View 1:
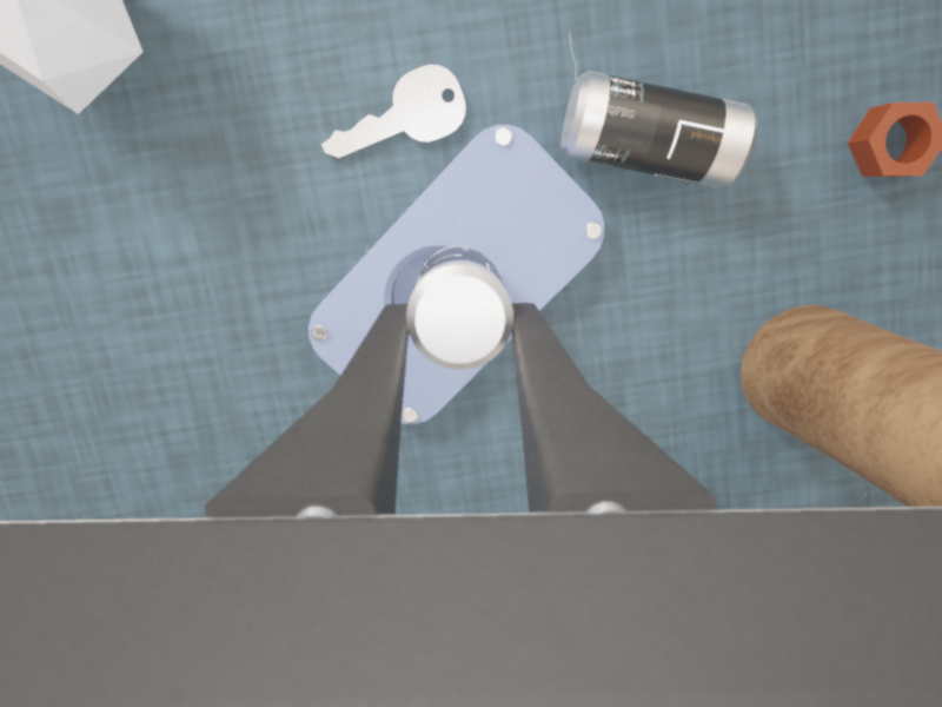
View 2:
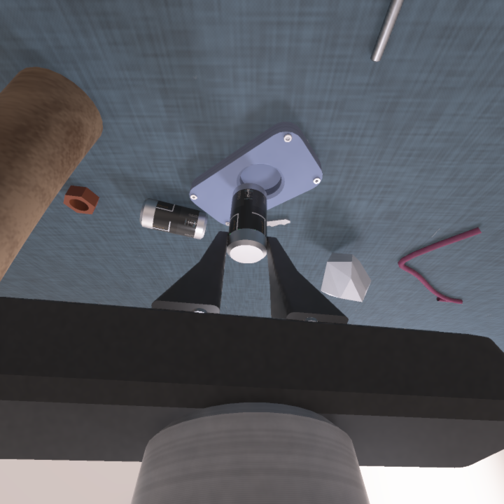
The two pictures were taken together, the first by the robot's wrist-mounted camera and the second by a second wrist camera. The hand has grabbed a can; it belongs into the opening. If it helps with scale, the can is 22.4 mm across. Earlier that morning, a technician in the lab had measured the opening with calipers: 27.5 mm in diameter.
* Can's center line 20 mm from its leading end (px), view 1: [459, 297]
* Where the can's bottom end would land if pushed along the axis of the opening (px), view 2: [250, 187]
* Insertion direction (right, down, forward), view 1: [-0.02, -0.23, 0.97]
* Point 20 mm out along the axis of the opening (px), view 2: [260, 205]
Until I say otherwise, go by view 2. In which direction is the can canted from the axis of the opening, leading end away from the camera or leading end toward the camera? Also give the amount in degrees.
1 degree away
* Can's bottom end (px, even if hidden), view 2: [249, 194]
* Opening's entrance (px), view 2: [260, 183]
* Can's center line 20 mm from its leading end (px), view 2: [248, 217]
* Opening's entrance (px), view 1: [438, 300]
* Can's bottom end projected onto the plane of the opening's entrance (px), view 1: [459, 282]
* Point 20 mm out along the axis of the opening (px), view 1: [436, 312]
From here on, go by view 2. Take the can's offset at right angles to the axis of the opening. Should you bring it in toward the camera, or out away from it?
In toward the camera
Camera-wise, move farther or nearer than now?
Nearer
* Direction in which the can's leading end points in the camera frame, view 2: [0.03, -0.83, 0.55]
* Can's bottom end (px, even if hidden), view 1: [459, 285]
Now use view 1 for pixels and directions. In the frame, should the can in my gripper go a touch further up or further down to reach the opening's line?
down
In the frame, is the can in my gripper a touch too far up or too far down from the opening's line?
up
